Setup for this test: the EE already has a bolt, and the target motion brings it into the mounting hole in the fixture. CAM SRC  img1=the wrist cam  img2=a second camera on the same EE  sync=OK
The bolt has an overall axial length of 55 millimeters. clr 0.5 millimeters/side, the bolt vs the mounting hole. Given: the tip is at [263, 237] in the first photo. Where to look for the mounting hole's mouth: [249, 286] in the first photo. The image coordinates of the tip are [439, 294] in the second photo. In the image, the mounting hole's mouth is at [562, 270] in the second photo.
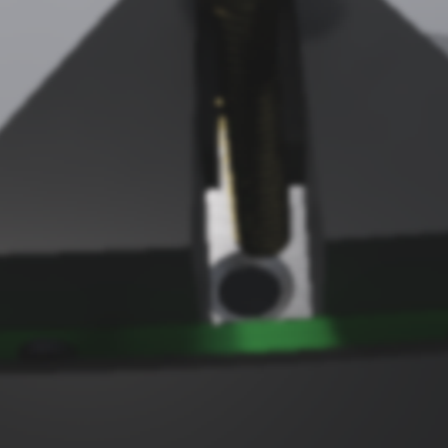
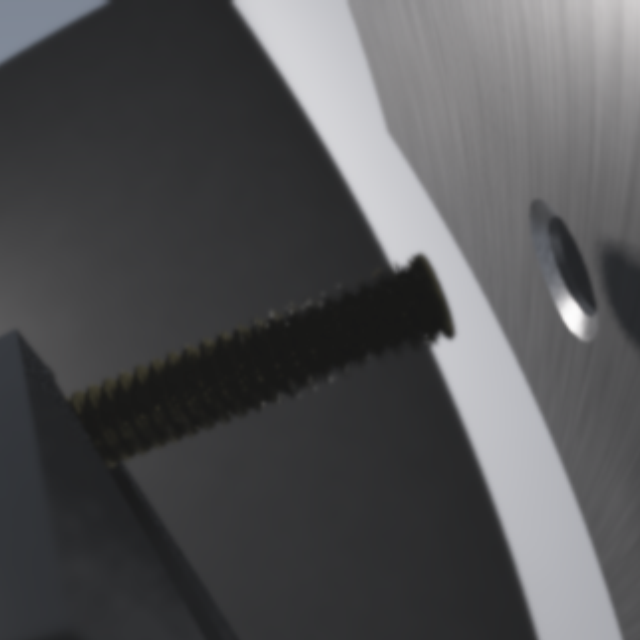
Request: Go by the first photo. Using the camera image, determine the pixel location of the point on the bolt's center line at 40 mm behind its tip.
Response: [246, 16]
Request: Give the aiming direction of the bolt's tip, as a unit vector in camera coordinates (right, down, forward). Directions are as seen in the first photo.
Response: [0.02, 0.71, 0.71]
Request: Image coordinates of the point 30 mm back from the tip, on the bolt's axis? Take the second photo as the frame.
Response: [125, 416]
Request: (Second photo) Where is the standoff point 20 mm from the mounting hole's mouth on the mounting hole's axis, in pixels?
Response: [359, 349]
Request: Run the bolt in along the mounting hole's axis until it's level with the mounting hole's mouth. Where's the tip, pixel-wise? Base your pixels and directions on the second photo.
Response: [559, 248]
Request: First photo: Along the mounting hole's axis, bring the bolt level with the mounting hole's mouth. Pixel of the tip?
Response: [266, 285]
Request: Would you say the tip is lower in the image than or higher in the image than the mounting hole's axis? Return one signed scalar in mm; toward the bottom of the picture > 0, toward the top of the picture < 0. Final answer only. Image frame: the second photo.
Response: -1.8
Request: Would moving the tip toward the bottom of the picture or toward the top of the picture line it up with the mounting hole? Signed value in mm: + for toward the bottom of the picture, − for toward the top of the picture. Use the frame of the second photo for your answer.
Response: +1.8
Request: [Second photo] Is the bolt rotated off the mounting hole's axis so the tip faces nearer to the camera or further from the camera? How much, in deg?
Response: nearer, 1°
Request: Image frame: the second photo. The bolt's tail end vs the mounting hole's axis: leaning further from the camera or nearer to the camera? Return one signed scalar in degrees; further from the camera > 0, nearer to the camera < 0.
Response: +1
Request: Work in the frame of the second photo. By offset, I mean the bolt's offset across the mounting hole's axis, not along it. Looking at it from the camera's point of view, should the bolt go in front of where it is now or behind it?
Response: behind
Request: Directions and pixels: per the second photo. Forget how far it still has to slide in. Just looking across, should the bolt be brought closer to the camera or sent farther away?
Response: farther away
